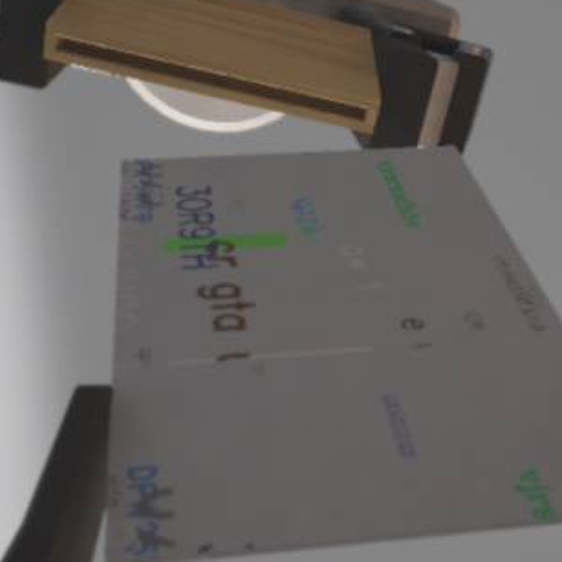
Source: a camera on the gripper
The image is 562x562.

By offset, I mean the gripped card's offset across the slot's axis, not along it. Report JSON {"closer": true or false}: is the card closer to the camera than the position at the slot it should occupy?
{"closer": false}
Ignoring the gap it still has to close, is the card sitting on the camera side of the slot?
No
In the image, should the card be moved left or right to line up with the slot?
Left
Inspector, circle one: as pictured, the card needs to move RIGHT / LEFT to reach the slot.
Left
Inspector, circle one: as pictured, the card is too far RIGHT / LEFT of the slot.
Right
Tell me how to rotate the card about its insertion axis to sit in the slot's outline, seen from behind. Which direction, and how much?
Clockwise, 13 degrees
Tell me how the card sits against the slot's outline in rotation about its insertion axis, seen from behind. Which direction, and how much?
Counterclockwise, 13 degrees
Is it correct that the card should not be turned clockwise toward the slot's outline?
No
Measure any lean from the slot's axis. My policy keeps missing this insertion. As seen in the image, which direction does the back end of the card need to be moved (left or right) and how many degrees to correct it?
Left, 8 degrees
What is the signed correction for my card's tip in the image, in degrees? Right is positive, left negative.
8°
